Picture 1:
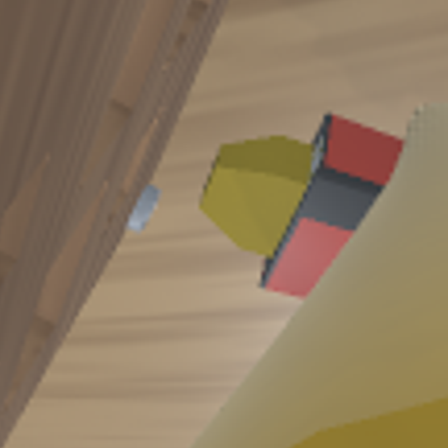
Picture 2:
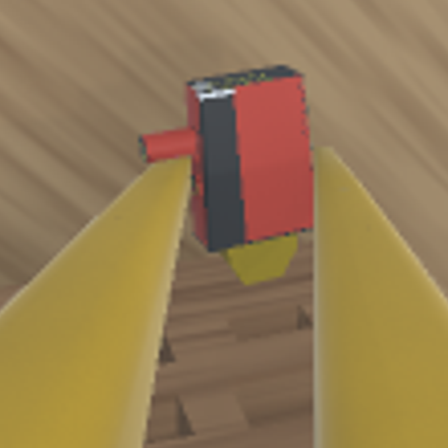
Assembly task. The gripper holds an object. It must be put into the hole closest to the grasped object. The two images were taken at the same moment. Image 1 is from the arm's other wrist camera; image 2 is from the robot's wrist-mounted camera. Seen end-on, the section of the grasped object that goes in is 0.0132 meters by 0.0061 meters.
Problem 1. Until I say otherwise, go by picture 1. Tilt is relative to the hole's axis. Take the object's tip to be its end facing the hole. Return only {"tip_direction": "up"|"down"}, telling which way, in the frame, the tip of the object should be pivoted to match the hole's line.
{"tip_direction": "up"}
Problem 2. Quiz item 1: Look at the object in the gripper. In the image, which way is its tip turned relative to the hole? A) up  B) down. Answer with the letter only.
B
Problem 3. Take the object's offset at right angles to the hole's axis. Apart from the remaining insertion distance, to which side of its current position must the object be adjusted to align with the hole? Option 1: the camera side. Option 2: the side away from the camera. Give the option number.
1
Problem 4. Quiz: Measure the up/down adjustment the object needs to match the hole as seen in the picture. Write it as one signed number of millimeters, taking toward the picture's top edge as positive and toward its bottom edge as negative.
-3.3 mm
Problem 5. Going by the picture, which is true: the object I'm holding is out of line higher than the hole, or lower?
higher
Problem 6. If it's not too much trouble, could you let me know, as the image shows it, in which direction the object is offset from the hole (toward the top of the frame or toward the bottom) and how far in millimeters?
Toward the top of the frame, 3.3 mm
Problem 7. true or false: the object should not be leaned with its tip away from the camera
false
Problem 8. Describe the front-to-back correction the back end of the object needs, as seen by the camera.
Leaning toward the camera
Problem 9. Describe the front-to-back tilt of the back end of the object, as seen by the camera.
Leaning away from the camera
